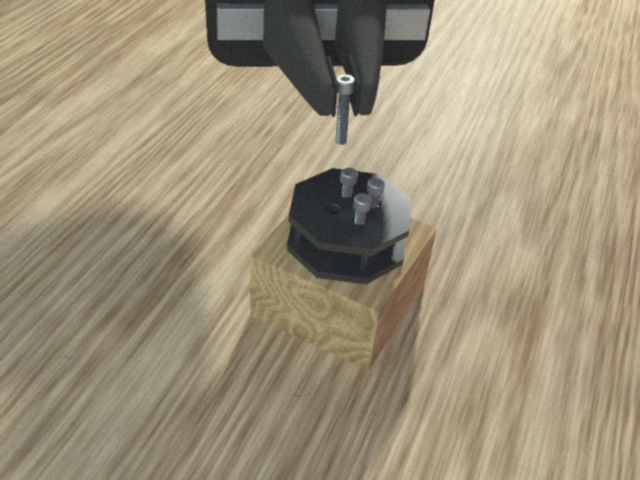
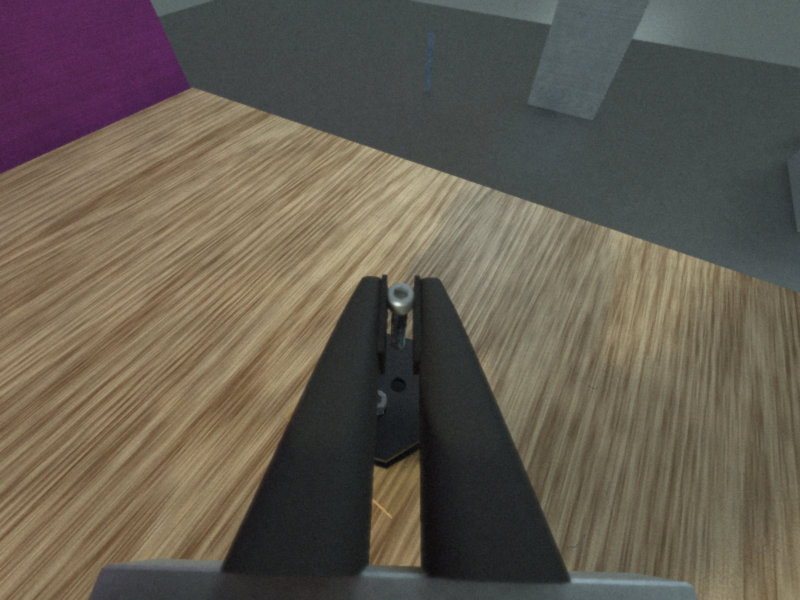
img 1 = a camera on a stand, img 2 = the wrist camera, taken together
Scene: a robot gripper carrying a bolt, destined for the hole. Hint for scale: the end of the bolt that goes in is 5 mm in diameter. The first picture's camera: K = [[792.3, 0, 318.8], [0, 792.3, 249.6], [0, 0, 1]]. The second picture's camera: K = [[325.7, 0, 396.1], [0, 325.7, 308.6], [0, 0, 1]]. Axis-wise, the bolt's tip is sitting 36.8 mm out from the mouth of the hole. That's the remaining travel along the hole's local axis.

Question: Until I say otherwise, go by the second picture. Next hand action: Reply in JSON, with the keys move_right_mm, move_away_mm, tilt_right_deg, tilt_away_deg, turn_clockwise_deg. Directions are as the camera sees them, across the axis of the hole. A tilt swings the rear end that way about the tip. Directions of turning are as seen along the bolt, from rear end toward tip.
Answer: {"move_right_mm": 0.4, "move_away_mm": 0.0, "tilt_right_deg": -1, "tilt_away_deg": 1, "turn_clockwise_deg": 0}
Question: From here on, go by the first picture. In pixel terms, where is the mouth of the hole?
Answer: x=333, y=209
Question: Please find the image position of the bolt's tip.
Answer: x=341, y=142
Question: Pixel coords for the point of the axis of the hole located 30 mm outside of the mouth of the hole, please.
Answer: x=338, y=155
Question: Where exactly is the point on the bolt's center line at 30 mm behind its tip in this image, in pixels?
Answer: x=345, y=79
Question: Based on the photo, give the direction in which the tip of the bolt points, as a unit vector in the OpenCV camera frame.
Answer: [-0.04, 0.75, 0.66]
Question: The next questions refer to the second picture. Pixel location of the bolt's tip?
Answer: x=397, y=344
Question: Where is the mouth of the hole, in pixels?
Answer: x=397, y=384
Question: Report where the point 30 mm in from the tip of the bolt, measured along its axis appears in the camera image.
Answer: x=400, y=293
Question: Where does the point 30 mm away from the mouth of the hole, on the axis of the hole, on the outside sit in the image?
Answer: x=398, y=353
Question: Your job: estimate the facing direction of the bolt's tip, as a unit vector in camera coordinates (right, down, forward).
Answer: [-0.03, 0.55, 0.83]
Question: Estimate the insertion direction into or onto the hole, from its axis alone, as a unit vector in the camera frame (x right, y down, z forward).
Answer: [0.00, 0.57, 0.82]
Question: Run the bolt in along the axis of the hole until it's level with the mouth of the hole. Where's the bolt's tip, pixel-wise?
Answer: x=397, y=384
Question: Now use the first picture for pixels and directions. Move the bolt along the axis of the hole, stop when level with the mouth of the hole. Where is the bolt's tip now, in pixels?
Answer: x=334, y=209
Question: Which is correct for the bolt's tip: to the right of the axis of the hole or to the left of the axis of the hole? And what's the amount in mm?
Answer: 0 mm
